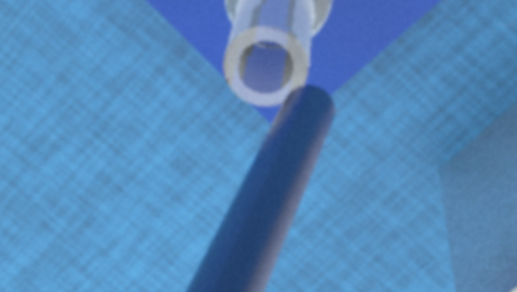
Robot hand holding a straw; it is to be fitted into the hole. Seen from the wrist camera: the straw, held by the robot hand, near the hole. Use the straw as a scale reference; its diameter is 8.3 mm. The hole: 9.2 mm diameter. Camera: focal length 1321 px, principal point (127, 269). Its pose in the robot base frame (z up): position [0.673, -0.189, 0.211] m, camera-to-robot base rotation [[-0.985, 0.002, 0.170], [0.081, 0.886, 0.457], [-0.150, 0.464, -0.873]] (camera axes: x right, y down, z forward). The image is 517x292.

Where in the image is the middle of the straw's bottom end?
(308, 110)

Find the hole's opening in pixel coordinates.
(265, 67)

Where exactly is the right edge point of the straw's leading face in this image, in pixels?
(335, 114)

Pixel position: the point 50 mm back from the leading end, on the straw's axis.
(246, 247)

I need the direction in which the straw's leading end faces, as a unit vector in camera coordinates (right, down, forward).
[0.27, -0.44, 0.86]

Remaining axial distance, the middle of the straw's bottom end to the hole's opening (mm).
15 mm

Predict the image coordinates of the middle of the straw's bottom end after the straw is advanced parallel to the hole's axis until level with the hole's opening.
(311, 77)

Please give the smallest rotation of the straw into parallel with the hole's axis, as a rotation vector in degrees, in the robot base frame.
[-2, -7, 0]

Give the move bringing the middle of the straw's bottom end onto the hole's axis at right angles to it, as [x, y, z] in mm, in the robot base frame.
[7.5, -2.0, 0.0]

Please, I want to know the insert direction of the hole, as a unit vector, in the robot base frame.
[0.00, 0.00, -1.00]

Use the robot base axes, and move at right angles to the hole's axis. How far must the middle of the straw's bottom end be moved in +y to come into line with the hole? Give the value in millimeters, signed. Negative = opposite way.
-2

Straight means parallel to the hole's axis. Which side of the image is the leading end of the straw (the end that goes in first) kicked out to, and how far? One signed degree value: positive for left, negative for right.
-7°

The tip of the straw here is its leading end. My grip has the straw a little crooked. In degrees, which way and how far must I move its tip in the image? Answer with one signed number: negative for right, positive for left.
7°

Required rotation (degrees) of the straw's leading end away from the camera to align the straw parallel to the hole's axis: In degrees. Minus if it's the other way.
-1

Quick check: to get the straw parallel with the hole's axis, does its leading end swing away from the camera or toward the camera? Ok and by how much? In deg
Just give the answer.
toward, 1°

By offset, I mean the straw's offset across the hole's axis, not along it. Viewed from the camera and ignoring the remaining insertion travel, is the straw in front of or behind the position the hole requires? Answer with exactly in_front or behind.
behind
